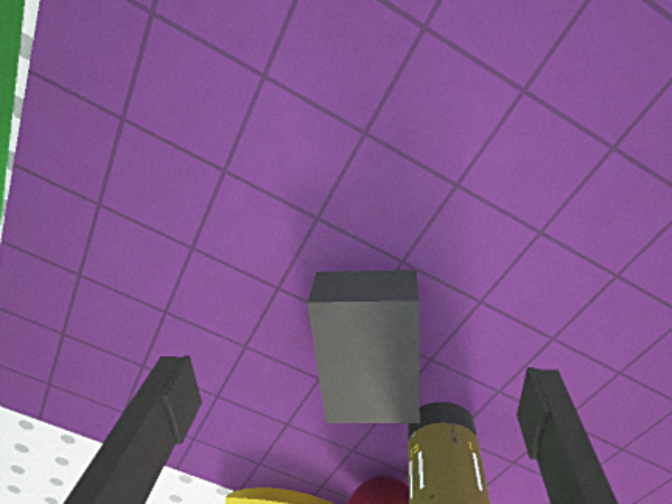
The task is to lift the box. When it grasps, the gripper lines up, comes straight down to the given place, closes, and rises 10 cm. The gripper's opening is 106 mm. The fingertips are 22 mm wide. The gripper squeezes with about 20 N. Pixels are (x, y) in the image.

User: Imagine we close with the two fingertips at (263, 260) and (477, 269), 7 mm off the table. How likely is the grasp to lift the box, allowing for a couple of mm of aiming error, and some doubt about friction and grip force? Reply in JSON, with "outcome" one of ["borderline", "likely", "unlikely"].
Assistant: {"outcome": "borderline"}
